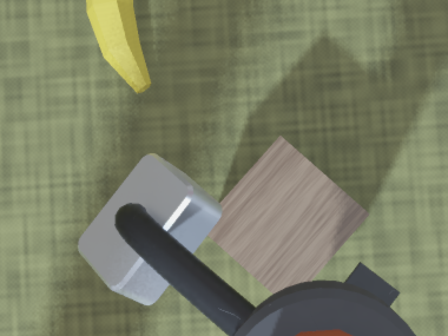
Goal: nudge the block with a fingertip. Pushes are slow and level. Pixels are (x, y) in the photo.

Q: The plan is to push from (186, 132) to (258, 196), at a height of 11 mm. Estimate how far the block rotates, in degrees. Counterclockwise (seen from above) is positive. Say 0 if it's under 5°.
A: 0
